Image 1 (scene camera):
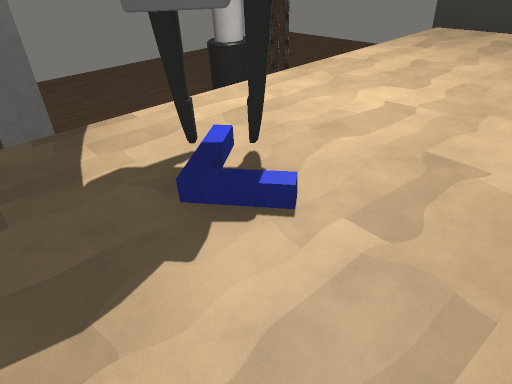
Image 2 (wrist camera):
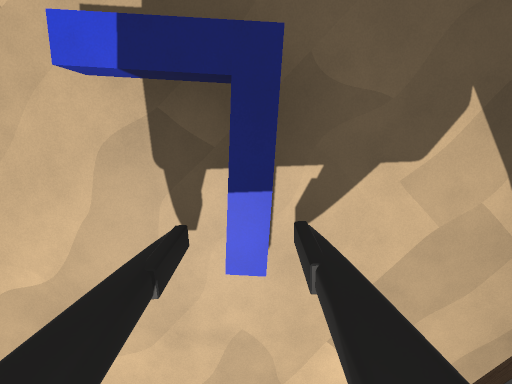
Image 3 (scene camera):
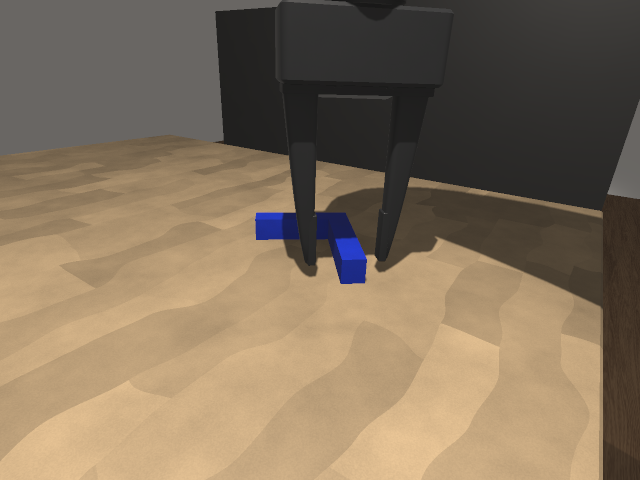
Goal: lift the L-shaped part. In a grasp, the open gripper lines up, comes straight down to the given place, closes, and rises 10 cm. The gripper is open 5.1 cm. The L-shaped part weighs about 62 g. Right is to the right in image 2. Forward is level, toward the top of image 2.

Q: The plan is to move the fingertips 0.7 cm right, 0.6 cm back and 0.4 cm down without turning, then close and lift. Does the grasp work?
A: Yes.

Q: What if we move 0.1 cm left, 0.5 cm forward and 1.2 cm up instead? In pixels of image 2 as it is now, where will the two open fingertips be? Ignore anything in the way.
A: [179, 234] and [296, 231]

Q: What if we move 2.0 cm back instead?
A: [191, 273] and [292, 270]

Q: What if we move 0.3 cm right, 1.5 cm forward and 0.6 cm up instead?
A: [190, 211] and [304, 207]
